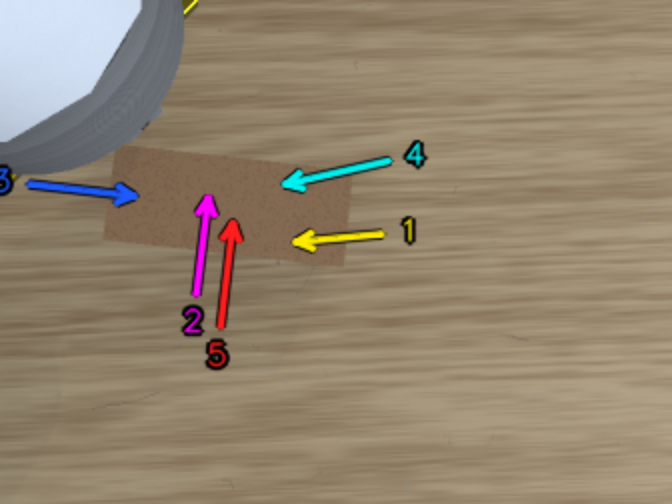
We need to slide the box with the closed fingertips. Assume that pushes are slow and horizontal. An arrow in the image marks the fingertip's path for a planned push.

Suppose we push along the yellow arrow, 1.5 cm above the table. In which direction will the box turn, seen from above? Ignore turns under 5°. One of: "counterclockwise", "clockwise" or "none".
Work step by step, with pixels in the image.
The push goes from (381, 234) to (296, 242).
In the image, it goes mostly left.
The center of mass is at (233, 208).
The push's line passes below the center of mass.
Pushing left, below the center of mass, turns it clockwise.
Answer: clockwise
